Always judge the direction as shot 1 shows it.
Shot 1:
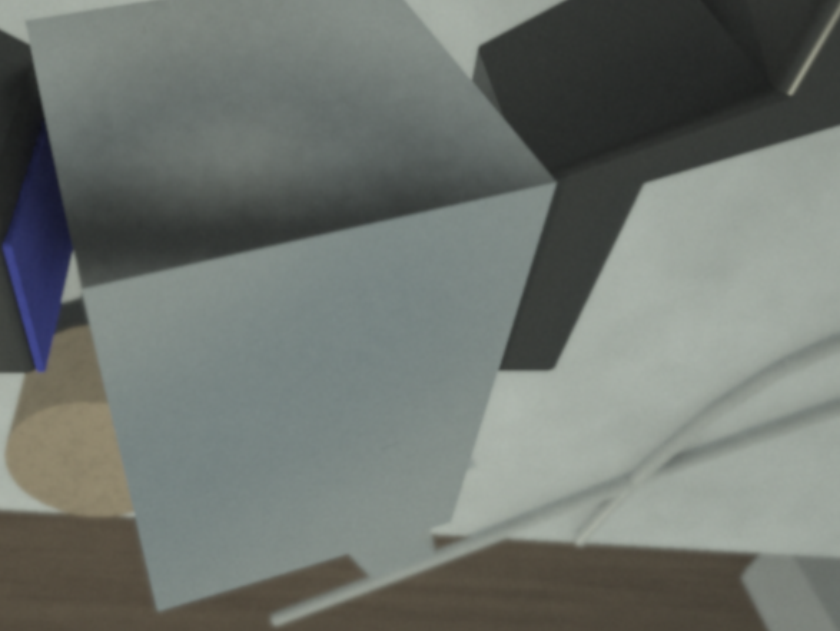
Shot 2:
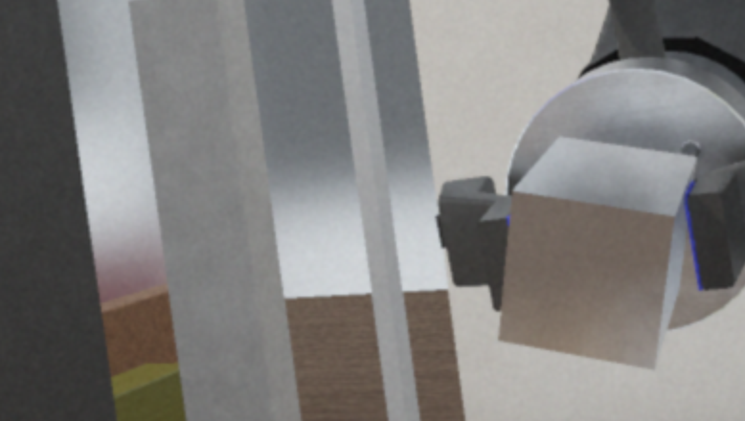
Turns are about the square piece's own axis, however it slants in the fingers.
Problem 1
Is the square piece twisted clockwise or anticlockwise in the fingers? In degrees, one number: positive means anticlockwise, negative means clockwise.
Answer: +16.7
